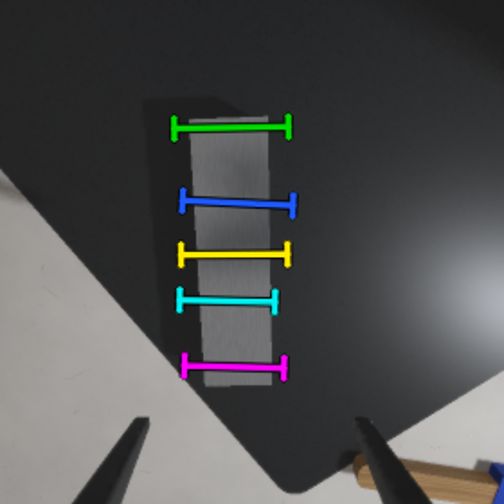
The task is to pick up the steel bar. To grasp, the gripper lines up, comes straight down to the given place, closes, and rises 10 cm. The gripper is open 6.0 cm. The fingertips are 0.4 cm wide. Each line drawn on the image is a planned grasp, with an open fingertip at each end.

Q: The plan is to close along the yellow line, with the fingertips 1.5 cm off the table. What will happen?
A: It's held firmly, and lifts cleanly.
